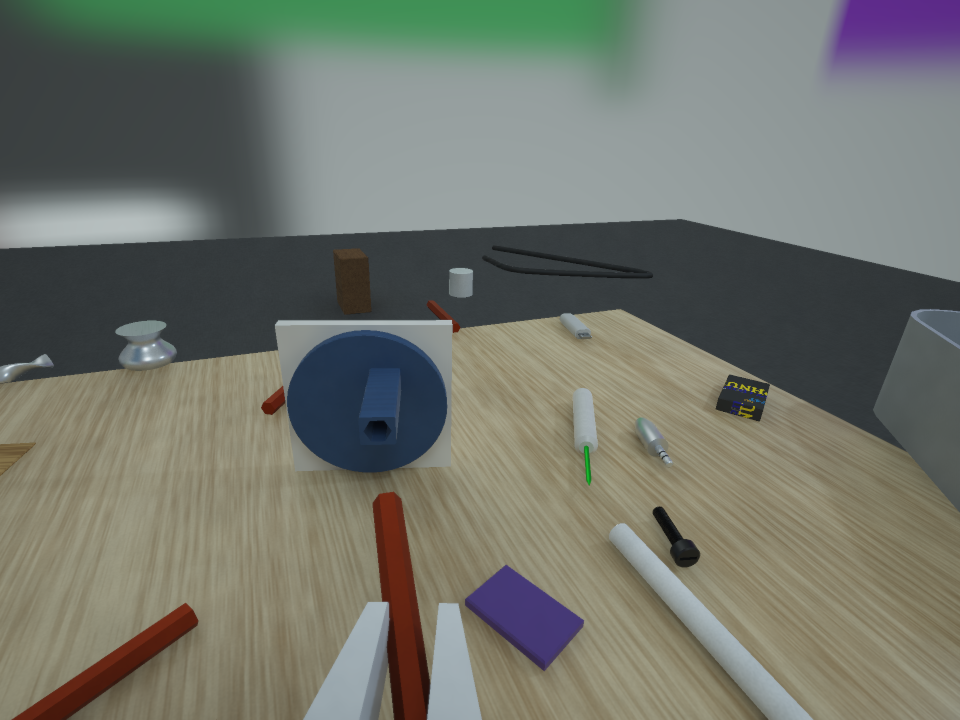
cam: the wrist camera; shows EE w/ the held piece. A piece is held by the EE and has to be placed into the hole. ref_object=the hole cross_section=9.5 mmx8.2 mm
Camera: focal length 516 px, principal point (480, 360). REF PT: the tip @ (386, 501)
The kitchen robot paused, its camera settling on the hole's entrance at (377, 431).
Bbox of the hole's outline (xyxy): [364, 420, 390, 441]
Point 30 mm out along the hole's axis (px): (368, 487)
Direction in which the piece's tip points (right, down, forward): [-0.24, -0.57, 0.78]

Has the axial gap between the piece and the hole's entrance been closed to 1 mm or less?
No
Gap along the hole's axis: 33 mm
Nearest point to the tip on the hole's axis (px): (367, 494)
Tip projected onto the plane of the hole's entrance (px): (393, 437)

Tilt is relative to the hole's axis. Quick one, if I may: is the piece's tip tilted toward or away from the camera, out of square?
Toward

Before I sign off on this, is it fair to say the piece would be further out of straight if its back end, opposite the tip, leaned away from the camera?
Yes

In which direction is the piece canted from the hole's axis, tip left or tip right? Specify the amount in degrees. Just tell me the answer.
Left, 10.7 degrees

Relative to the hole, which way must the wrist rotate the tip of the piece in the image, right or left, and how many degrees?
Right, 10.7 degrees

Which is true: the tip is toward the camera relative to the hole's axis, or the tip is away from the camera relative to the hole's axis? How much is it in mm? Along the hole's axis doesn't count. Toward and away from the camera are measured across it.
Away, 2 mm
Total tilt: 14.3 degrees
